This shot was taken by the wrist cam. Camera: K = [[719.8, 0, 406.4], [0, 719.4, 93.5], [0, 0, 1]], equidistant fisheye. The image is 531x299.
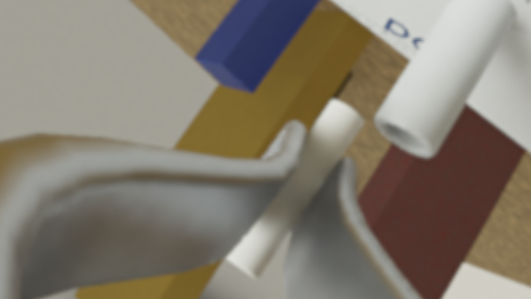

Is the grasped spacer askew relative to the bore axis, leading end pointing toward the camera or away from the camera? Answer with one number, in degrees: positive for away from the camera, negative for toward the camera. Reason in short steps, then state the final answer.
If it were straight, the grasped spacer would be seen about 74° from end-on
It's seen about 74° from end-on
Its tail end leans 74 - 74 = 0°
=> 0
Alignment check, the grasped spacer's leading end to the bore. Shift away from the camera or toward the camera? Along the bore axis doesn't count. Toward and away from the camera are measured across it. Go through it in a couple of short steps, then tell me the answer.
Leading end at [347, 112], bore at [403, 138]
Gap along the axis ≈ 2.9 mm
Pushed straight in, it lands at [356, 98]
Its miss has a component of 8.2 px toward the camera
Scale that way ≈ 1.7 px/mm
Offset = 8.2 / 1.7 = 4.8 mm
=> away
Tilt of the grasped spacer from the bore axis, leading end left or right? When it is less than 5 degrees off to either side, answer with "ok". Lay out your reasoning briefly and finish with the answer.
Leading end at [347, 112]
30 mm back along its center line: [245, 261]
If it were straight, that would be at [248, 263]
The difference has a component of 4.0 px left
At about 6.28 px/mm, that's 4.0 / 6.28 = 0.6 mm
Its tail end leans asin(0.6 / 30) = 1° that way, so its leading end points right
=> ok
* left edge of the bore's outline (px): [383, 125]
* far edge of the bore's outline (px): [399, 143]
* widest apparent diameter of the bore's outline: 46 px
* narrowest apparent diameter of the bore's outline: 13 px
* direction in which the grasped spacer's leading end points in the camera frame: [0.52, -0.78, 0.34]
